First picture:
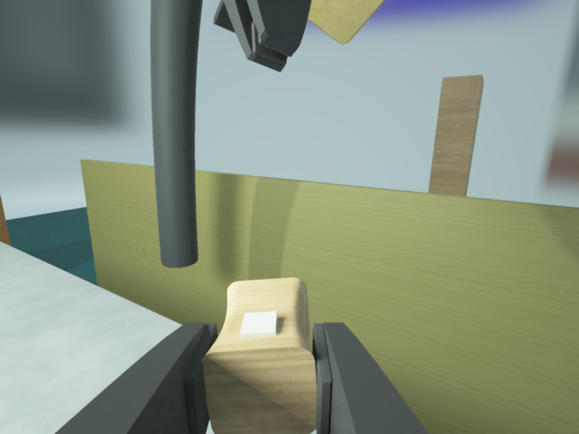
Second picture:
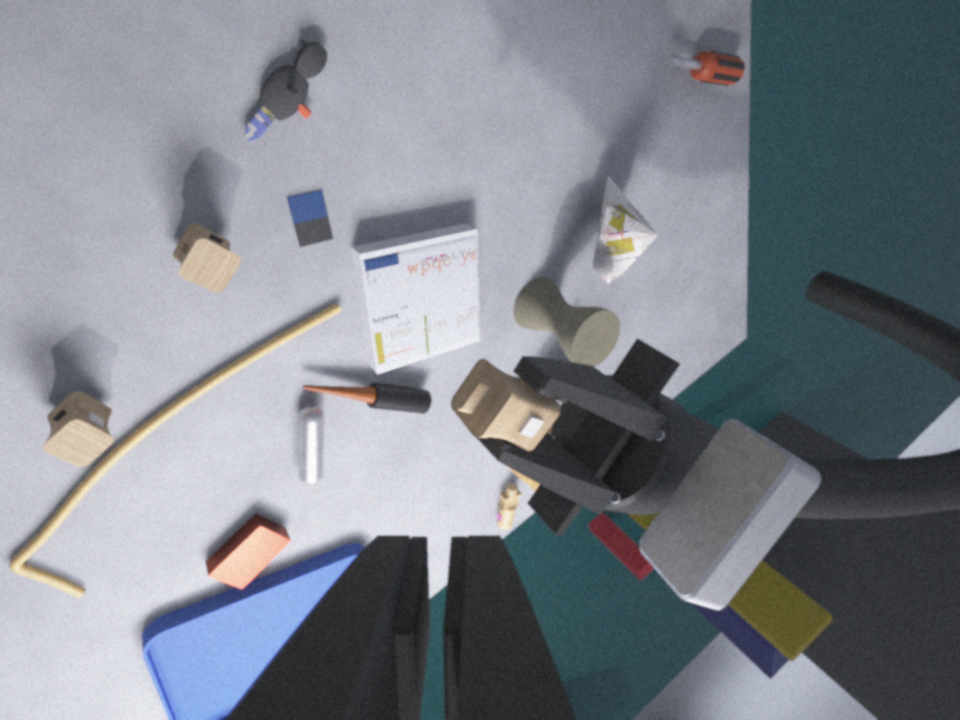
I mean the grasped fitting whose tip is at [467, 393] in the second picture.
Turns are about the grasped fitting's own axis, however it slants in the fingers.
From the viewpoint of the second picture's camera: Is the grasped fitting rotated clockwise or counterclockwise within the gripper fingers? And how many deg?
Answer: 4.3° clockwise
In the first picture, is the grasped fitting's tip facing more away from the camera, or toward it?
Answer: away
